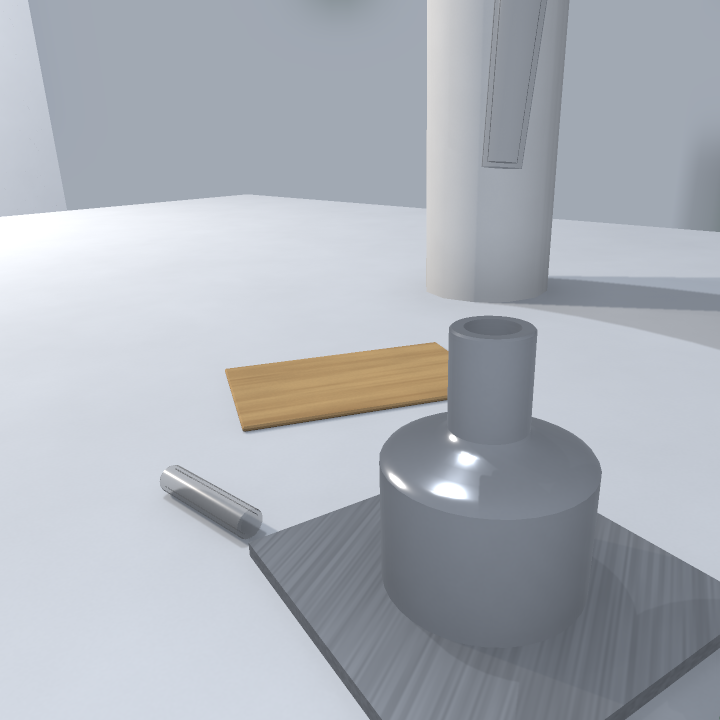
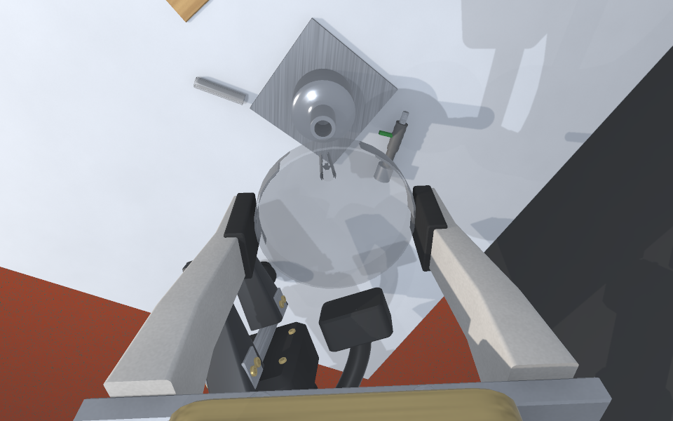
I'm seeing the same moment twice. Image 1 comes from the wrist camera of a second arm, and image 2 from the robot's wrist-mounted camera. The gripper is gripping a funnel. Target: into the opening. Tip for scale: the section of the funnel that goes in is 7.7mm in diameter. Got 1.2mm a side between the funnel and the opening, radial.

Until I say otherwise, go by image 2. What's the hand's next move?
Tilt the funnel's rear end 3° left and 6° away from the camera, pivoting on its leading end. Shift the funnel 0.0010 m left and 0.0045 m toward the camera. Then guide it straight in.
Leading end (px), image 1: (501, 167)
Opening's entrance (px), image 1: (492, 326)
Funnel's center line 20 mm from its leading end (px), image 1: (517, 23)
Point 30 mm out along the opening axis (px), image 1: (500, 145)
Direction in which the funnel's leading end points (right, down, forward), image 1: [-0.06, 0.96, 0.27]
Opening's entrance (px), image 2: (323, 128)
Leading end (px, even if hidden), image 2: (324, 156)
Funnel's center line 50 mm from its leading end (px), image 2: (331, 197)
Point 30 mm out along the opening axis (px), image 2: (322, 151)
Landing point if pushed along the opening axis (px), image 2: (324, 136)
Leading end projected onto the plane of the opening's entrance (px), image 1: (494, 334)
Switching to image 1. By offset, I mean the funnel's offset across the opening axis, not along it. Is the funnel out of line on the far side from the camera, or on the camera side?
On the camera side, 4.6 mm.
